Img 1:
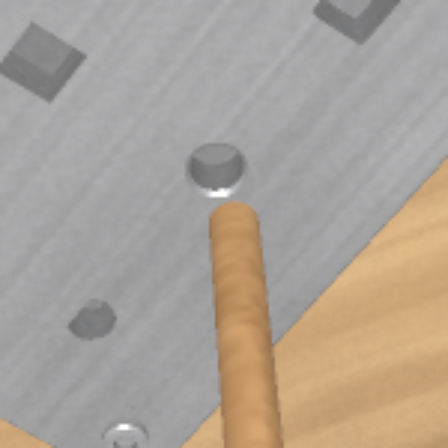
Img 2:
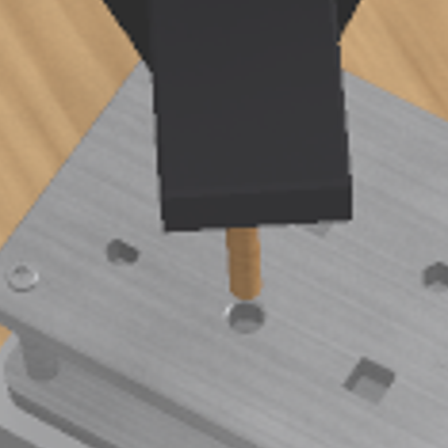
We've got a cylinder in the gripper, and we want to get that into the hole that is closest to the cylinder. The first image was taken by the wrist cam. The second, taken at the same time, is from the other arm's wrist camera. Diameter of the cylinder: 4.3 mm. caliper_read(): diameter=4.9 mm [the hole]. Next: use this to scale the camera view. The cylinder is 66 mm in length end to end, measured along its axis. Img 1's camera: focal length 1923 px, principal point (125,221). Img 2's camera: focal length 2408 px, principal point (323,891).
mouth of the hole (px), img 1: (216,170)
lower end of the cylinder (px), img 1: (233,220)
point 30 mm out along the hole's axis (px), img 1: (232,372)
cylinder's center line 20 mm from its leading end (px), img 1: (246,360)
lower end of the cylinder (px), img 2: (245,287)
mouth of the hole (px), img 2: (245,315)
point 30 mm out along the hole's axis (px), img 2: (237,189)
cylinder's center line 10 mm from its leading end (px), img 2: (243,246)
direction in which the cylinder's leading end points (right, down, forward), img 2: [0.00, 0.30, 0.95]
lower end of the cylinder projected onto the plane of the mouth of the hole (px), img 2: (247,322)
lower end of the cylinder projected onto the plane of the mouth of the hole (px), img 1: (229,167)
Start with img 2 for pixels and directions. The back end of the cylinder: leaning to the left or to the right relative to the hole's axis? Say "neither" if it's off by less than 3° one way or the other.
neither
